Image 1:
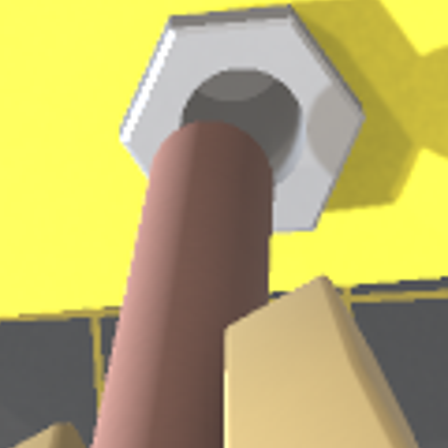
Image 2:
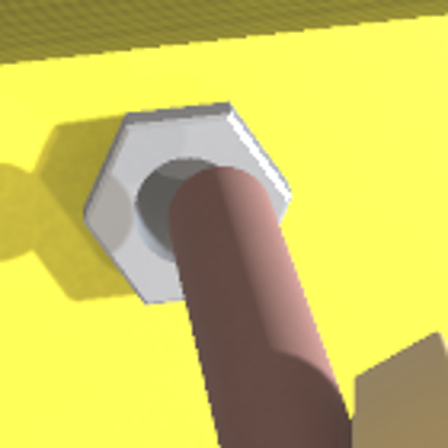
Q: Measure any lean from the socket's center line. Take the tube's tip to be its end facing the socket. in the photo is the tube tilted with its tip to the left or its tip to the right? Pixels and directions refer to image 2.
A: left

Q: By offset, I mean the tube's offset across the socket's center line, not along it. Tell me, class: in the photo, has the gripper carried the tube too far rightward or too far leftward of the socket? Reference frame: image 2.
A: It has carried it too far rightward.

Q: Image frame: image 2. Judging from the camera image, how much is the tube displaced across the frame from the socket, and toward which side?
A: 3 mm toward the right

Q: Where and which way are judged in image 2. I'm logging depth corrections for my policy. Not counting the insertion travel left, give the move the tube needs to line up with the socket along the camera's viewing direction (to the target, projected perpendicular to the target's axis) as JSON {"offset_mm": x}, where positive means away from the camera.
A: {"offset_mm": 1}

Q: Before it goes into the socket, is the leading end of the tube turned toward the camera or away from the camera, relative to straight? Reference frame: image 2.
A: toward
